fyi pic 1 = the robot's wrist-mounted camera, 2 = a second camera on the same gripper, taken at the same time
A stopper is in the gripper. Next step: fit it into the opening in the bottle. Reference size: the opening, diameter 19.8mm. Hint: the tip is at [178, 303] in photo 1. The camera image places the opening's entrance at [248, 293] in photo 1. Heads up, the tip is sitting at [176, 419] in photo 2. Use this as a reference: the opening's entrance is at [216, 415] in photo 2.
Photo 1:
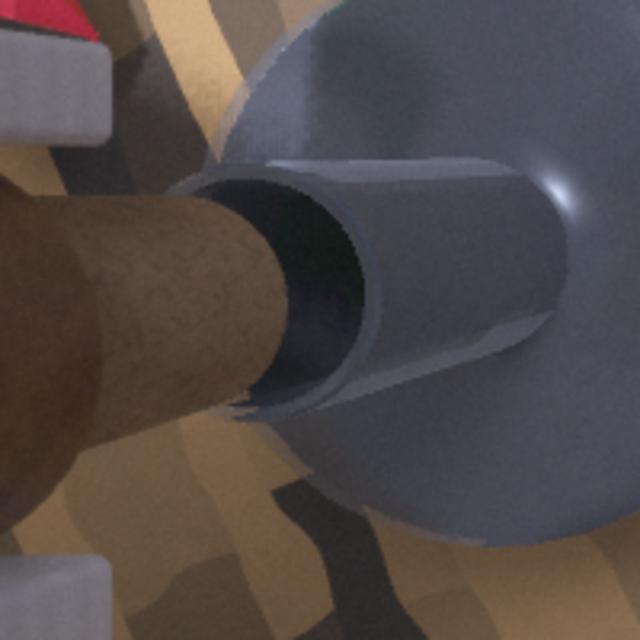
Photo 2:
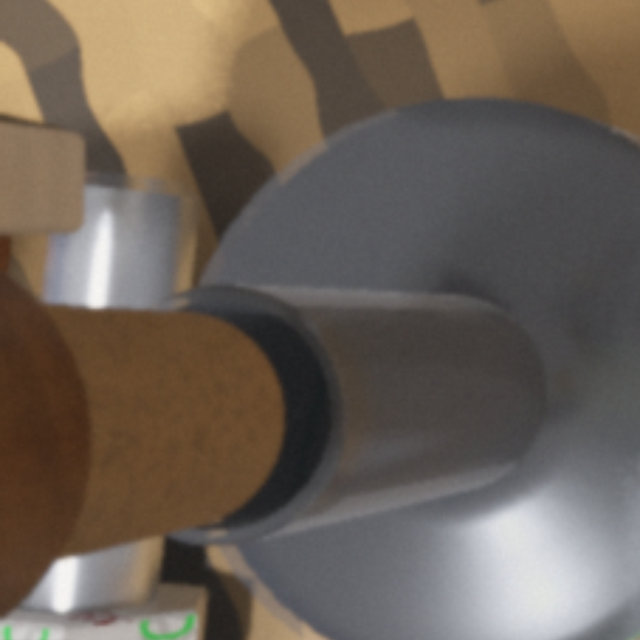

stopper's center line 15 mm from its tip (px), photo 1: [33, 327]
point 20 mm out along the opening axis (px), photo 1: [73, 323]
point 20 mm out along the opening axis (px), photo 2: [32, 432]
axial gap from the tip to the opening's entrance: 7 mm
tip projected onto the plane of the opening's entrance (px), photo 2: [232, 414]
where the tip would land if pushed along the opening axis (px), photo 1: [233, 294]
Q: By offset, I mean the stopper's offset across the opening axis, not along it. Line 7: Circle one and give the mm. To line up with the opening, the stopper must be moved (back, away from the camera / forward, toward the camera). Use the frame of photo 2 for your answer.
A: Back, away from the camera, 1 mm
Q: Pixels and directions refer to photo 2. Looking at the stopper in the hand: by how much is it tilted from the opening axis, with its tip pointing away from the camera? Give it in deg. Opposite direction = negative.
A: 0
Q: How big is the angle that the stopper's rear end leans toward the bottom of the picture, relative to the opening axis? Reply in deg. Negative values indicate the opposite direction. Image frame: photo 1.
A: 0
